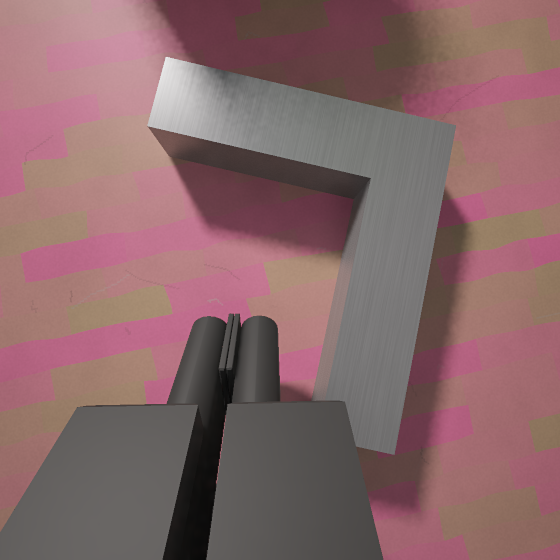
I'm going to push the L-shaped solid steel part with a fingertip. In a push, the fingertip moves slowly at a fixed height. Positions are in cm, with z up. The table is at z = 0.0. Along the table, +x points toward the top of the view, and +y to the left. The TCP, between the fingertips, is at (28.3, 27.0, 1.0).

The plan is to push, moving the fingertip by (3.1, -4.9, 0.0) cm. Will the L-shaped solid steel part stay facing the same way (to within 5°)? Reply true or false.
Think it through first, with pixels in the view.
The push goes from (237, 342) to (394, 239).
In the view, it goes mostly right.
The center of mass is at (332, 218).
The push's line passes below the center of mass.
Pushing right, below the center of mass, turns it counterclockwise.
Answer: false
